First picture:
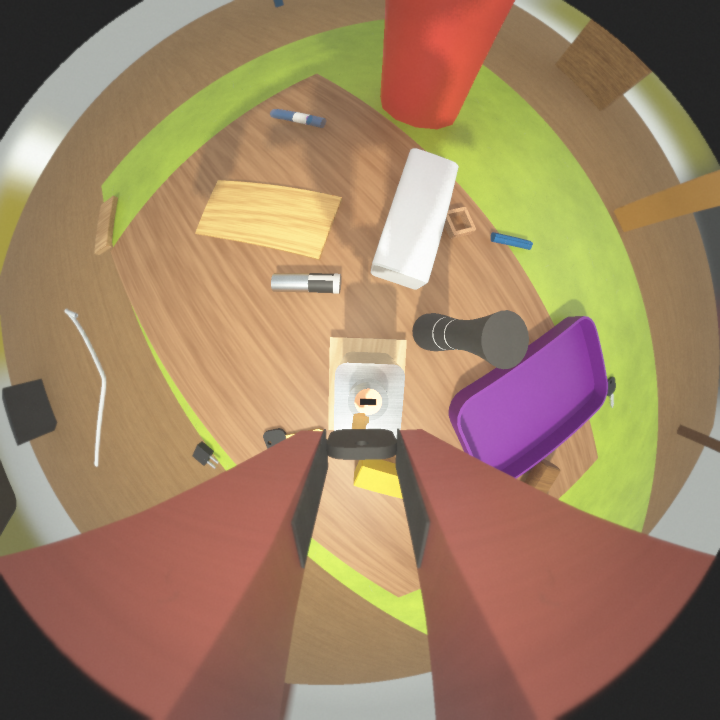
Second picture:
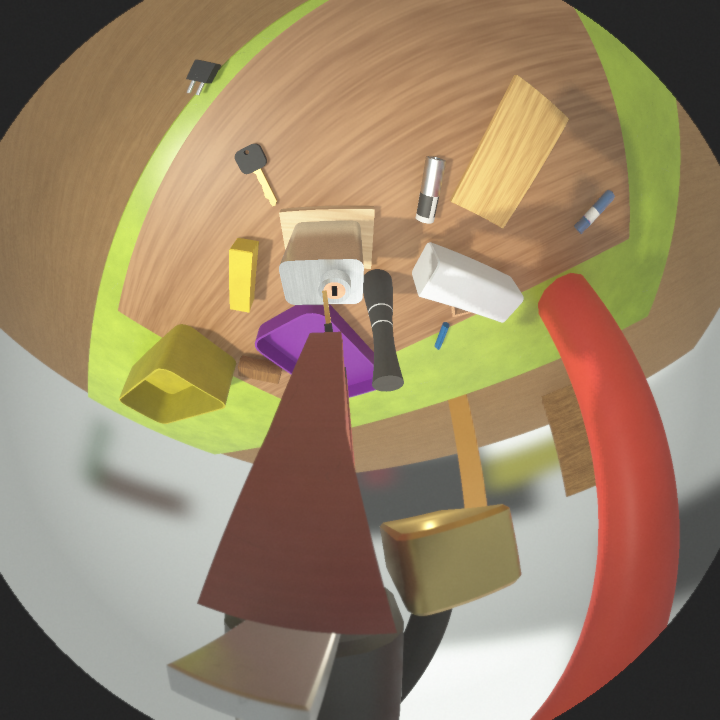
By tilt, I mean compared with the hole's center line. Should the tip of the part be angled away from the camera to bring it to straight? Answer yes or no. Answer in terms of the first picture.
no
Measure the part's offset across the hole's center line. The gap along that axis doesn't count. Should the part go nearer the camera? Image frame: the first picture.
Yes
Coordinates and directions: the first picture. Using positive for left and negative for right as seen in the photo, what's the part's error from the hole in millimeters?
+3 mm
